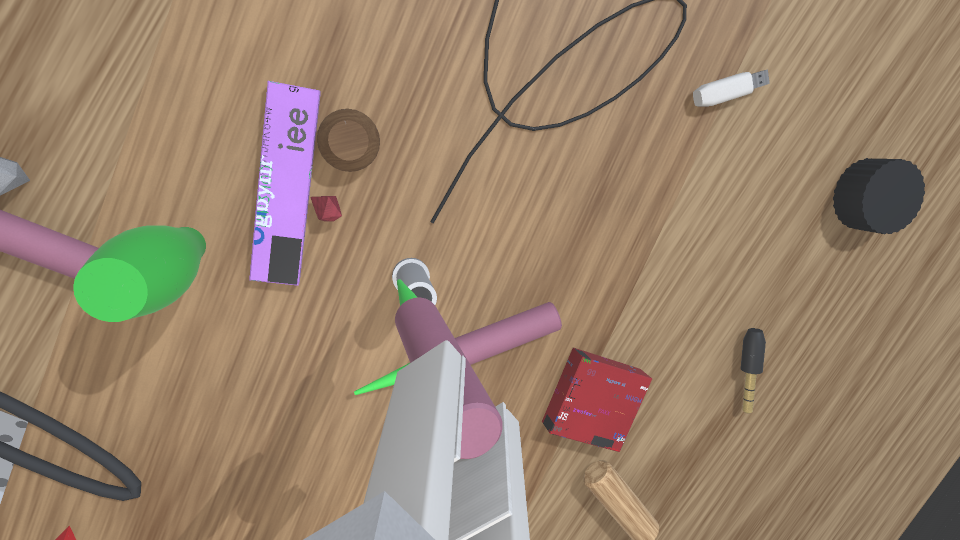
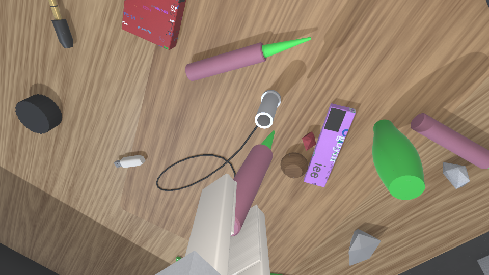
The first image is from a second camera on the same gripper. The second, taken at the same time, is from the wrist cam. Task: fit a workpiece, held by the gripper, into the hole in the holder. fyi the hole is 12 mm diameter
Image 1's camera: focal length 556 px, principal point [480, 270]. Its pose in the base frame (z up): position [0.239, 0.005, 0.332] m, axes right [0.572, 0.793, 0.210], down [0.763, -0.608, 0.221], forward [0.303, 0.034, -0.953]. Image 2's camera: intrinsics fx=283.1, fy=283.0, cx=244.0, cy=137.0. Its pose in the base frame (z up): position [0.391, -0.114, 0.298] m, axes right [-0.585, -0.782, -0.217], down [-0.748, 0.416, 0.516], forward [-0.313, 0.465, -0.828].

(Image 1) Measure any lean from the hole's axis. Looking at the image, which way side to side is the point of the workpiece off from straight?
Left
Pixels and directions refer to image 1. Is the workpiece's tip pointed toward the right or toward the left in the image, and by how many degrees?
Toward the left, 3°
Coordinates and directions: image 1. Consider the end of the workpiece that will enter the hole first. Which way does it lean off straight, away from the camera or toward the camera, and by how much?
Toward the camera, 7°
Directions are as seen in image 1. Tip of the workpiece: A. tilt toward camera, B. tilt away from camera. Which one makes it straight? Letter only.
B
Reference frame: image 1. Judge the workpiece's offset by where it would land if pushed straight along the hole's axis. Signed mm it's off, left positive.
6 mm
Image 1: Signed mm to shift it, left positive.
-6 mm
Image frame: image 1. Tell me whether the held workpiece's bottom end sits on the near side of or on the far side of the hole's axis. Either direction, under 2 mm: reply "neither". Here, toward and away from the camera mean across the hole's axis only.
near side
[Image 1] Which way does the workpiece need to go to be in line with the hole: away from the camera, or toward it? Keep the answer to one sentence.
It needs to go away from the camera.
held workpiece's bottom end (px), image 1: [399, 281]
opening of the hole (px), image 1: [419, 298]
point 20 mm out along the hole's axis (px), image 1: [424, 310]
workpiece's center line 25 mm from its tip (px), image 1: [408, 301]
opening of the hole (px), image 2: [263, 120]
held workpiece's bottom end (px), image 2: [273, 131]
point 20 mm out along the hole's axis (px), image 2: [259, 131]
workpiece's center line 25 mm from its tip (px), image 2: [267, 143]
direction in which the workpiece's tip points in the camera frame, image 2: [0.30, -0.42, 0.86]
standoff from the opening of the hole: 2 mm
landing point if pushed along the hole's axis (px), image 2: [274, 130]
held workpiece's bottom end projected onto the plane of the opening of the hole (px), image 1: [398, 280]
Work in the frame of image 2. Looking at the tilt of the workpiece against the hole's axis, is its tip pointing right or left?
right
